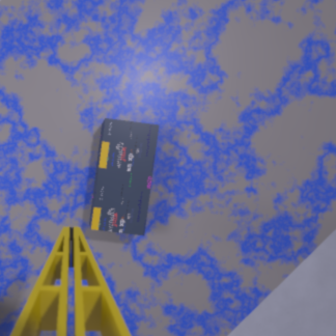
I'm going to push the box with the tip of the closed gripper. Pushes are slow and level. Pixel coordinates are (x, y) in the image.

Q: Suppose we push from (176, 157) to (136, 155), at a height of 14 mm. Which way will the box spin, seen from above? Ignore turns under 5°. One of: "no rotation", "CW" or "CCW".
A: CCW
